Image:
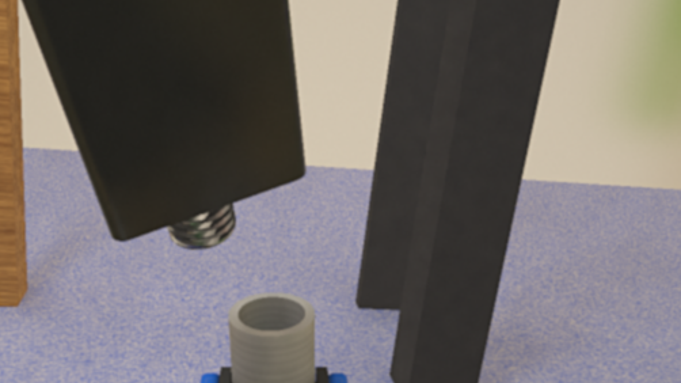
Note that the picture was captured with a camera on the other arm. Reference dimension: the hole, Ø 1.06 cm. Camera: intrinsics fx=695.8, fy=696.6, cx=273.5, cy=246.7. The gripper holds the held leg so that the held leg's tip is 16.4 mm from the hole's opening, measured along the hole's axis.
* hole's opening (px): [271, 313]
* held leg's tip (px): [203, 227]
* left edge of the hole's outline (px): [237, 315]
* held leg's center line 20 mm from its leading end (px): [173, 107]
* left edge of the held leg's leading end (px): [169, 231]
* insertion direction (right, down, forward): [0.02, 0.91, 0.42]
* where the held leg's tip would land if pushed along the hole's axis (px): [210, 327]
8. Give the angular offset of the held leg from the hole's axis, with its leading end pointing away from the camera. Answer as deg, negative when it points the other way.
19.5
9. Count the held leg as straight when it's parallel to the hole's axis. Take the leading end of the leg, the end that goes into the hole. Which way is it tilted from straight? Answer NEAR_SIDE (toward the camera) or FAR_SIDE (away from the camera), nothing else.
FAR_SIDE
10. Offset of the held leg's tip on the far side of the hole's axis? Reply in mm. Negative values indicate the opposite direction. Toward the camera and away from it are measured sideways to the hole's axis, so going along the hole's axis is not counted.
-3.2
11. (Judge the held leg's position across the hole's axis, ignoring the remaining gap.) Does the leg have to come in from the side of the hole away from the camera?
No
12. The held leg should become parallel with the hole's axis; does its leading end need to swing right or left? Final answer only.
left
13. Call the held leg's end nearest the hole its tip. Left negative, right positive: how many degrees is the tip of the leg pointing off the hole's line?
6.4°
